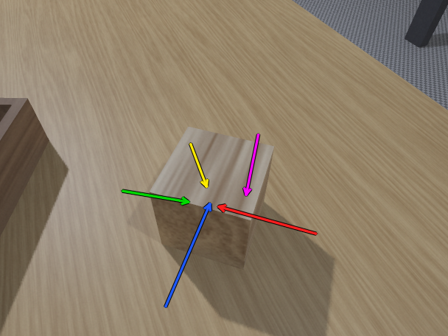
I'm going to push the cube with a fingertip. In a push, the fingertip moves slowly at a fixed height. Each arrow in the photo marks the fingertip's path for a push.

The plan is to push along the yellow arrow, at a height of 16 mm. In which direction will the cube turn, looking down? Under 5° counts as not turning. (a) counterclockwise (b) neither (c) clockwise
a
